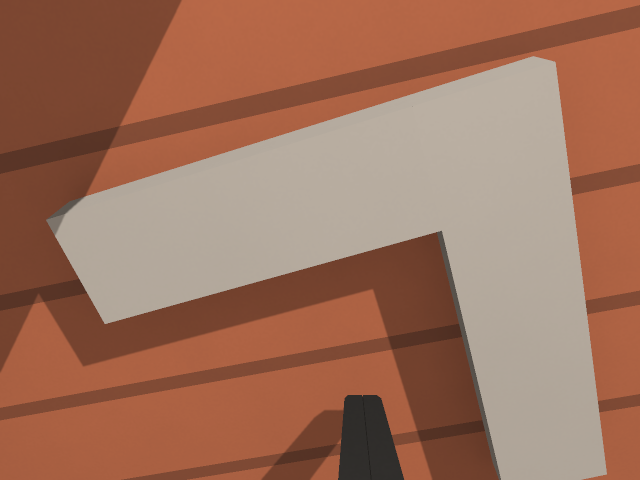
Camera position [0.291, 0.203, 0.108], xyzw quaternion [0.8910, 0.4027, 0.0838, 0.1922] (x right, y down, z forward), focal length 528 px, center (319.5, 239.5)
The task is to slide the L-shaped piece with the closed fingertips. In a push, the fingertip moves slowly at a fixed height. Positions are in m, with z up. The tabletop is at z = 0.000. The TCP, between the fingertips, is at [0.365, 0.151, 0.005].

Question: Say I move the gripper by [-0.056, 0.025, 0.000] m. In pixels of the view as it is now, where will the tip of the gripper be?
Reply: [282, 171]

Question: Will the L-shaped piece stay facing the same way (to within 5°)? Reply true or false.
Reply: false

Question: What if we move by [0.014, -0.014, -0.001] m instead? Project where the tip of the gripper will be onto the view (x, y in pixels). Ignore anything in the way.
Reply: [353, 455]
